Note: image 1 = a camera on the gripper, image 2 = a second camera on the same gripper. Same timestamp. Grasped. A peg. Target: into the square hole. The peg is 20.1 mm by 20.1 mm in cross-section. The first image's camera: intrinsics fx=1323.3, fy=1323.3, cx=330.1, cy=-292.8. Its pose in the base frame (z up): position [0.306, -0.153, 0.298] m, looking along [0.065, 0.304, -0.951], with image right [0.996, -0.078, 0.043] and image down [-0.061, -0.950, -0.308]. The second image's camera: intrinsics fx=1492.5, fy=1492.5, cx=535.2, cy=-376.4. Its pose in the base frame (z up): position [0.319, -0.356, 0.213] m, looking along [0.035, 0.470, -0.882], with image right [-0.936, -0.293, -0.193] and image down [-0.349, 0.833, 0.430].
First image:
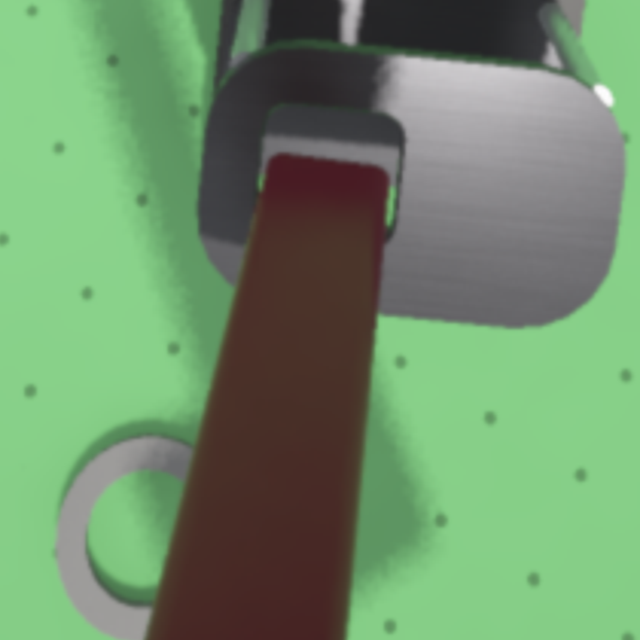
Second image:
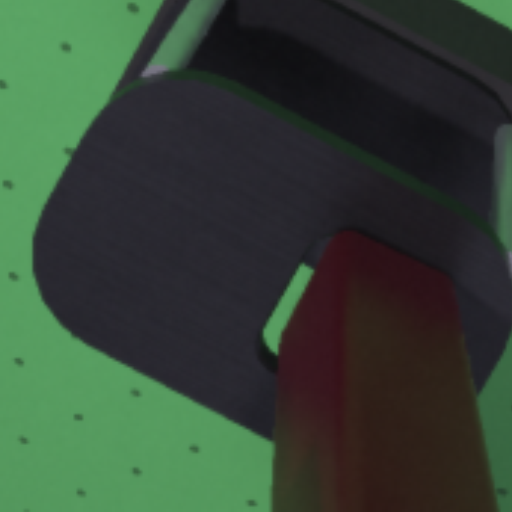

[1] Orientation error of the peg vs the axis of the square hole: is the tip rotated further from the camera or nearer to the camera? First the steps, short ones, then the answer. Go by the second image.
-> If it were straight, the peg would be seen about 31° from end-on
It's seen about 25° from end-on
Its rear end leans 31 - 25 = 6° nearer to the camera, so its tip points further from the camera
Answer: further
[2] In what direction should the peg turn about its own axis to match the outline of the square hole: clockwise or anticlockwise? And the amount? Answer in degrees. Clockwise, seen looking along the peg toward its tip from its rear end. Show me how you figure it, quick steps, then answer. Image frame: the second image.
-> Across its tip, its midline runs from [305, 287] to [429, 345]
Matched to the square hole, that would run from [305, 286] to [428, 345]
So it's rolled about 1° anticlockwise
Answer: 1 degree clockwise
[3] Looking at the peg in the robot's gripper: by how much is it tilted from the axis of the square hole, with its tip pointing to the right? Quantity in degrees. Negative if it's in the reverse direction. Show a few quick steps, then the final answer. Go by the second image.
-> Tip at [367, 316]
30 mm back along its center line: [375, 430]
If it were straight, that would be at [340, 451]
The difference has a component of 30.0 px to the right
At about 8.09 px/mm, that's 30.0 / 8.09 = 3.7 mm
Its rear end leans asin(3.7 / 30) = 7° that way, so its tip points to the left
Answer: -7
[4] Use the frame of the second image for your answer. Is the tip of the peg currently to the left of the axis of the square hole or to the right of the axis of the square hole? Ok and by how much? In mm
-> 1.7 mm right
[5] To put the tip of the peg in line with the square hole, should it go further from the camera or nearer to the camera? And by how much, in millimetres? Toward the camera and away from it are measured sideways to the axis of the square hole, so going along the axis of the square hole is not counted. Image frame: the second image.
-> 4.3 mm further
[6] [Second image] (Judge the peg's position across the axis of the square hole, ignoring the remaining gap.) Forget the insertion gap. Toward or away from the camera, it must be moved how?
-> Away from the camera
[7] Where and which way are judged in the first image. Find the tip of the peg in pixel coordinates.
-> [324, 213]
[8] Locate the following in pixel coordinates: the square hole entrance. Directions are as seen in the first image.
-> [329, 176]
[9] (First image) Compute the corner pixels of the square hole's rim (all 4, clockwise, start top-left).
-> [267, 103], [405, 117], [390, 249], [254, 235]
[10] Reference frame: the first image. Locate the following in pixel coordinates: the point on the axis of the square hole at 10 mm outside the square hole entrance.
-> [329, 205]
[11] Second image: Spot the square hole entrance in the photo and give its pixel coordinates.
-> [353, 328]
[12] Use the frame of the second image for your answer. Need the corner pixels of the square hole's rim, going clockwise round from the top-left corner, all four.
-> [322, 228], [457, 300], [383, 427], [248, 356]
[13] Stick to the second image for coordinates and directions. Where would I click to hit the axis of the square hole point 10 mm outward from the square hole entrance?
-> [344, 369]
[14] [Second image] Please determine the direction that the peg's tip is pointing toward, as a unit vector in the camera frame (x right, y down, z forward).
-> [-0.14, -0.01, 0.99]
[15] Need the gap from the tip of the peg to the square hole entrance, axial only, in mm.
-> 3.5
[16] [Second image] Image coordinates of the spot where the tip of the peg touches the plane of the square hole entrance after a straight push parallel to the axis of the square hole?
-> [370, 303]
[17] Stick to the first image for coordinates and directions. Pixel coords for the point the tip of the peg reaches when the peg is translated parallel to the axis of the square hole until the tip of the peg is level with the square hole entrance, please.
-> [324, 203]
